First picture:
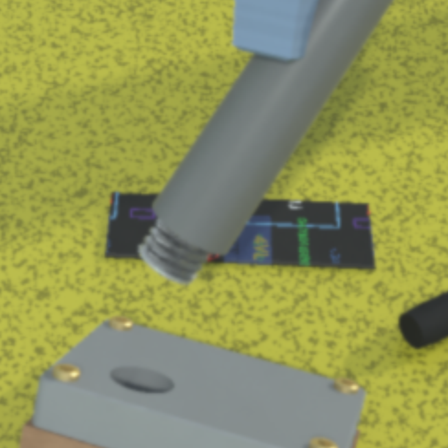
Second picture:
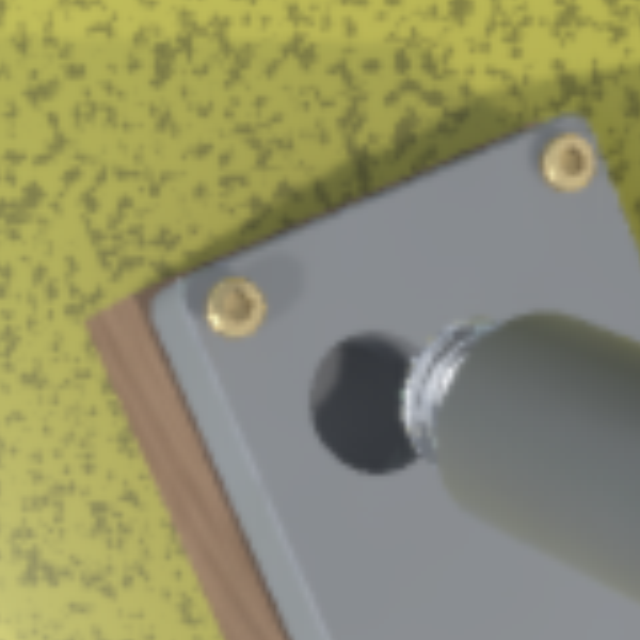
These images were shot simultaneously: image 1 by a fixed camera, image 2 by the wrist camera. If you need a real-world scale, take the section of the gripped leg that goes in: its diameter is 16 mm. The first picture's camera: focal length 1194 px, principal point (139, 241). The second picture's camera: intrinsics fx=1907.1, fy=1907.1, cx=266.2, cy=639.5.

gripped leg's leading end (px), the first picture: (164, 265)
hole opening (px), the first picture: (142, 379)
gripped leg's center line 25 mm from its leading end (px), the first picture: (220, 182)
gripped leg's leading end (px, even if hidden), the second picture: (466, 393)
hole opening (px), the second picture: (376, 402)
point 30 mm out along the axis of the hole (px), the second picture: (484, 377)
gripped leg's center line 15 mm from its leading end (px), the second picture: (552, 431)
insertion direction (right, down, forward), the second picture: [-0.31, -0.03, 0.95]
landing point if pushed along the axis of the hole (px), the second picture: (356, 417)
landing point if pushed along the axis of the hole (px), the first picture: (140, 383)
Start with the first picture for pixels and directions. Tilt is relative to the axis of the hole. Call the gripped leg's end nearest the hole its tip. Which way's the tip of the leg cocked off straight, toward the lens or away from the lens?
Away
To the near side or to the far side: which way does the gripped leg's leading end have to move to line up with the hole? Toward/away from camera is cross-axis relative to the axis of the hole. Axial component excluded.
far side
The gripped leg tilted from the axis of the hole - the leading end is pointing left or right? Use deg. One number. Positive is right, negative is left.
-21
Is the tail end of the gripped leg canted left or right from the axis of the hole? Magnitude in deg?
right, 21°
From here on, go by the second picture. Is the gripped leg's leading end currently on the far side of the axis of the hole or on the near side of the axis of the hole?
near side
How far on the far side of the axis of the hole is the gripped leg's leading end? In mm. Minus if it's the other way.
-2.9
